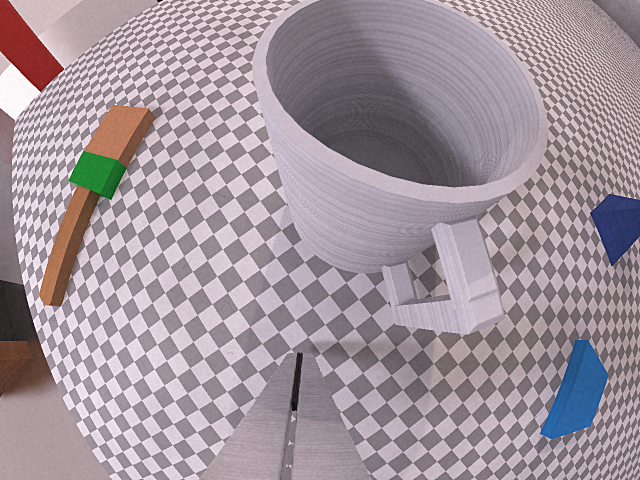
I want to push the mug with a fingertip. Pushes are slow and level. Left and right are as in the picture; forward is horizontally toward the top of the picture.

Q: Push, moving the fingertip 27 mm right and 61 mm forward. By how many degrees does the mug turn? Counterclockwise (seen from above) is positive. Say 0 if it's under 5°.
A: 0

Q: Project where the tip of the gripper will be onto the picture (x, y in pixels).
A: (354, 235)

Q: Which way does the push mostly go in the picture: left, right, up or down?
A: up

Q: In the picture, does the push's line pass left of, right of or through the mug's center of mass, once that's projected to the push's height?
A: Through it

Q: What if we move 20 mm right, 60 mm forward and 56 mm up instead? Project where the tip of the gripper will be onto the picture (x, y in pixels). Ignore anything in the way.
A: (352, 190)
